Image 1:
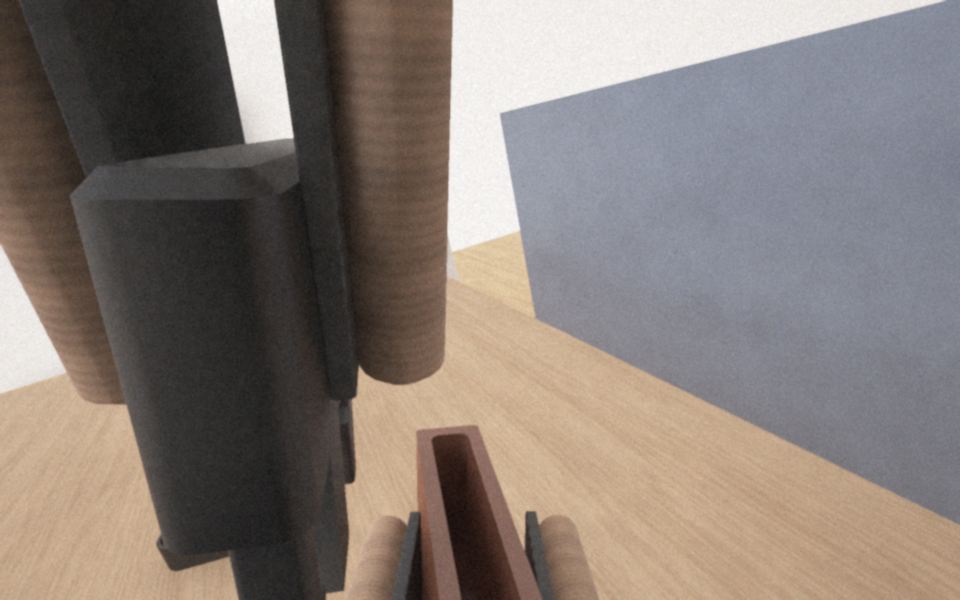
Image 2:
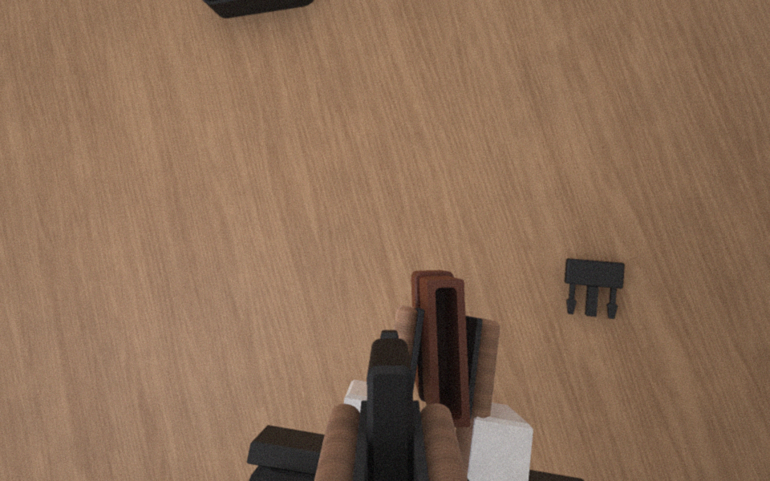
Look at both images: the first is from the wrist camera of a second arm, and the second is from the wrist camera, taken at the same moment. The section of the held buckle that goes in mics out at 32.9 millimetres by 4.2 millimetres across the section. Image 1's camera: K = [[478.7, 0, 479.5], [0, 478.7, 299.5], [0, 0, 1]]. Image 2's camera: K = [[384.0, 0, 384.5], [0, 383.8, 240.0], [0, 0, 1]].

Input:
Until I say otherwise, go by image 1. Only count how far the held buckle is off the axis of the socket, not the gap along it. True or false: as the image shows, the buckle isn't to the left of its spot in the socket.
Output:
False
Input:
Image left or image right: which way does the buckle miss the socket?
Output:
Image left
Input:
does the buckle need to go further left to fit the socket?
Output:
no
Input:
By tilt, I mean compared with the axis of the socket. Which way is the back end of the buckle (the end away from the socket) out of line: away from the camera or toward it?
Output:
Toward it
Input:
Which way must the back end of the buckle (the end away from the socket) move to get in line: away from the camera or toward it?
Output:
Away from the camera
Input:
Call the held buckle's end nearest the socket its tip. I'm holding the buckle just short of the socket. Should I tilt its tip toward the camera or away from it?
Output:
Toward the camera.
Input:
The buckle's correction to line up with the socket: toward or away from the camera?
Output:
Away
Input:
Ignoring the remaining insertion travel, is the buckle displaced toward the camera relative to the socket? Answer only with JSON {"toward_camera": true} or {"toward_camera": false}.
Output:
{"toward_camera": true}
